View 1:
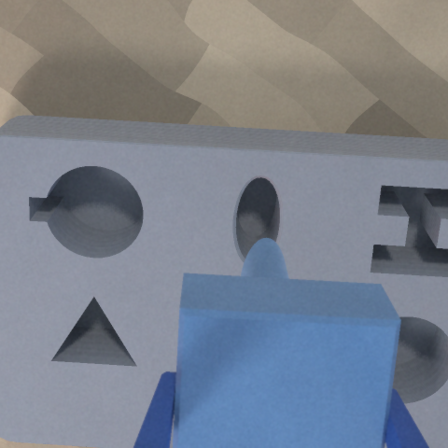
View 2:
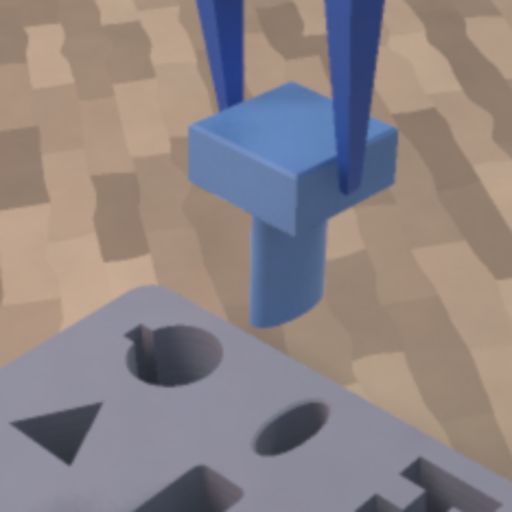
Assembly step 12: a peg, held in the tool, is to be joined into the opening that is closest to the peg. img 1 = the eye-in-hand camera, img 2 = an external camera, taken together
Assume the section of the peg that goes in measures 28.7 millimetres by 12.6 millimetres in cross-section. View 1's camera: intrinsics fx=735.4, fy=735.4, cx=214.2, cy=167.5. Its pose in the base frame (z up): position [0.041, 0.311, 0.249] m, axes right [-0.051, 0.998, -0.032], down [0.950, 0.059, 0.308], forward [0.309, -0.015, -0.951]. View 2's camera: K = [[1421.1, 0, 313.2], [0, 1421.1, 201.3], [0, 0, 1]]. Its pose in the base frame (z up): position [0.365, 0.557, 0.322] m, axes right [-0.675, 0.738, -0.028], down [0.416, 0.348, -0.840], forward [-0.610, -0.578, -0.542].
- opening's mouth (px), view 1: x=258, y=222
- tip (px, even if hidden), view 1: x=262, y=287
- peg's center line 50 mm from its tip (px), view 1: x=277, y=386
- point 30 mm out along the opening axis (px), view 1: x=260, y=262
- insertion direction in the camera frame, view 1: [0.03, -0.31, 0.95]
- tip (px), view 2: x=287, y=309
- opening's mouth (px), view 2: x=292, y=426
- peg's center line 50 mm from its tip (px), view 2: x=292, y=158
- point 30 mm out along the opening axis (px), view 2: x=288, y=350
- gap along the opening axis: 45.4 mm
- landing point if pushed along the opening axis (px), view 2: x=292, y=426
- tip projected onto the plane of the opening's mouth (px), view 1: x=258, y=222
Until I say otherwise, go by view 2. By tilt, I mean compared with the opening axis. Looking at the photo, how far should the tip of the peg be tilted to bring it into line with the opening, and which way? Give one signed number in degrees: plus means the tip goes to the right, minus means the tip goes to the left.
4°
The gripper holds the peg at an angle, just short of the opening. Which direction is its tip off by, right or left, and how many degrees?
Left, 4 degrees
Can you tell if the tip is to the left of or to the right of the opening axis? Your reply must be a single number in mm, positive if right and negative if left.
+0.1
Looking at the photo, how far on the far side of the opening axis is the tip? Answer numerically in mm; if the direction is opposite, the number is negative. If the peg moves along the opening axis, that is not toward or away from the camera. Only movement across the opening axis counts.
-0.1
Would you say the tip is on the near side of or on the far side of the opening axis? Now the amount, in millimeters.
near side, 0.1 mm
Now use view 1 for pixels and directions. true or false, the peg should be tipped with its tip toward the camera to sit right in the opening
true
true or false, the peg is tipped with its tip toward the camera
false
